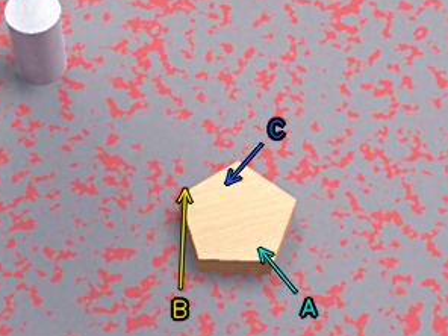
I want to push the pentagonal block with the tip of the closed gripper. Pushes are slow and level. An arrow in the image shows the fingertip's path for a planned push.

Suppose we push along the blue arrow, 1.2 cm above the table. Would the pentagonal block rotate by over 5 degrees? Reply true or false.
true
